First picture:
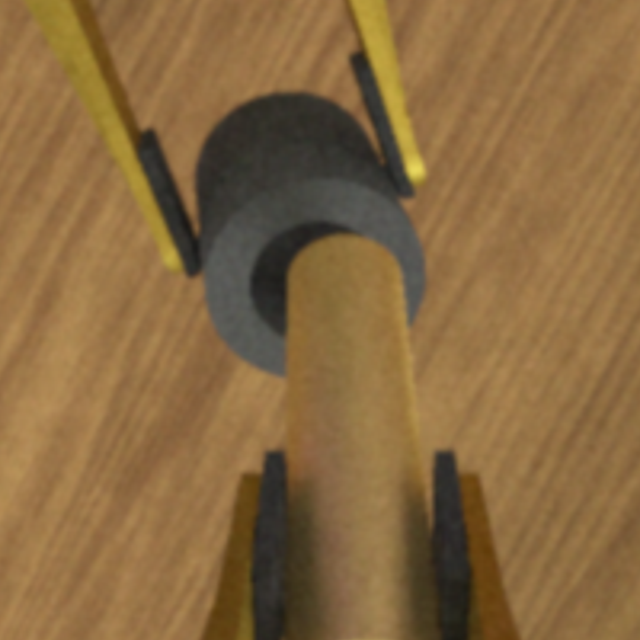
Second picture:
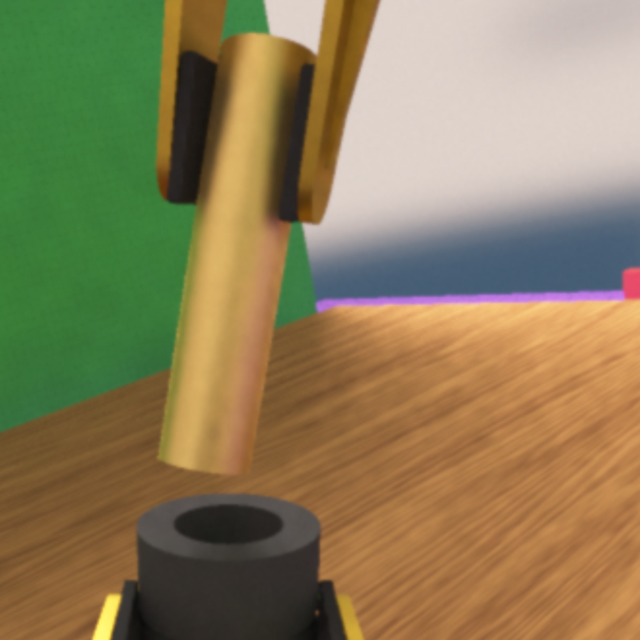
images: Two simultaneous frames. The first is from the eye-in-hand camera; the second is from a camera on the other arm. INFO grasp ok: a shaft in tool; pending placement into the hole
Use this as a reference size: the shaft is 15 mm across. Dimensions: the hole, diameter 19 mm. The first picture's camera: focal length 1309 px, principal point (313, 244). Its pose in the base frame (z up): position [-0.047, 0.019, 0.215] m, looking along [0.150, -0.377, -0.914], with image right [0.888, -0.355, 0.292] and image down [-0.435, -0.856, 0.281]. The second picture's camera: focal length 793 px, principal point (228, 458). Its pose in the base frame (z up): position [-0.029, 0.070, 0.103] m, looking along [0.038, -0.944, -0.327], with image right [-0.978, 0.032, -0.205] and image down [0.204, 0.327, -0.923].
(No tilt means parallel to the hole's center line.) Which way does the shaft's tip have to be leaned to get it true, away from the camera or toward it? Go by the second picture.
Away

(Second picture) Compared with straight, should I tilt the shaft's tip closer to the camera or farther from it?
Farther from the camera.

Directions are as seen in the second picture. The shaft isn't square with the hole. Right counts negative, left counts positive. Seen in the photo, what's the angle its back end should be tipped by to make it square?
9°

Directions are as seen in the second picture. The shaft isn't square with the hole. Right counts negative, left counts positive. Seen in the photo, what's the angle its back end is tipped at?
-9°

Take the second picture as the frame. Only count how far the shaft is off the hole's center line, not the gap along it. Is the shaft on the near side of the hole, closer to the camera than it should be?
Yes

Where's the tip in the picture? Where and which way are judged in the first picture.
(344, 282)

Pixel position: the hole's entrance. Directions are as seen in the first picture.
(316, 283)

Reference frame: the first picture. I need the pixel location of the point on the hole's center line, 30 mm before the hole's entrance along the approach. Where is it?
(346, 390)

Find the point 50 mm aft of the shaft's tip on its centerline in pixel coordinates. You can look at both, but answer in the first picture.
(360, 579)

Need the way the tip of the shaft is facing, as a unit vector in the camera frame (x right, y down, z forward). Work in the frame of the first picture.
[-0.01, -0.57, 0.82]

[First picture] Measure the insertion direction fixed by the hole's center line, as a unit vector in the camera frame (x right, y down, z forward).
[-0.12, -0.40, 0.91]

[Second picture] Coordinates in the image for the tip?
(203, 464)

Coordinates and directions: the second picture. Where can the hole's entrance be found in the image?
(228, 523)

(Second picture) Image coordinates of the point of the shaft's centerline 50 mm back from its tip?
(254, 146)

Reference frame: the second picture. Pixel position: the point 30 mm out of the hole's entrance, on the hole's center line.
(228, 349)

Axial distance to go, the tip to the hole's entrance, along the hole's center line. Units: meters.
0.0120 m

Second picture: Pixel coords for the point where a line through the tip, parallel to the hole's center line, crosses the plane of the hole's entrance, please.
(204, 533)

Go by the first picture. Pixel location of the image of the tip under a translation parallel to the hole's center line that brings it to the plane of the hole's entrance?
(332, 245)
